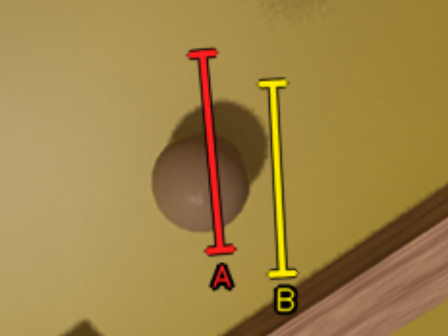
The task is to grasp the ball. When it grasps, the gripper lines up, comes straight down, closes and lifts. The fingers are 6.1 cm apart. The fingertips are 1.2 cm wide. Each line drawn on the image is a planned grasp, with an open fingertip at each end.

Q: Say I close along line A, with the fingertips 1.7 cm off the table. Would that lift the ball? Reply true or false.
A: true
